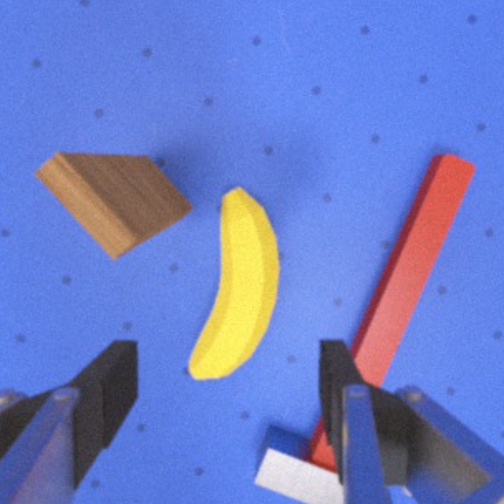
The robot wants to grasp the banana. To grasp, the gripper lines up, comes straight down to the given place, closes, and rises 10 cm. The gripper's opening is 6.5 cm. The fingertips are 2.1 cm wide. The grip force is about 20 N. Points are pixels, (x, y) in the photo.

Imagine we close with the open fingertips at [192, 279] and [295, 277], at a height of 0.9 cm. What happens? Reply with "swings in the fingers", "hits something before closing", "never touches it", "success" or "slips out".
success
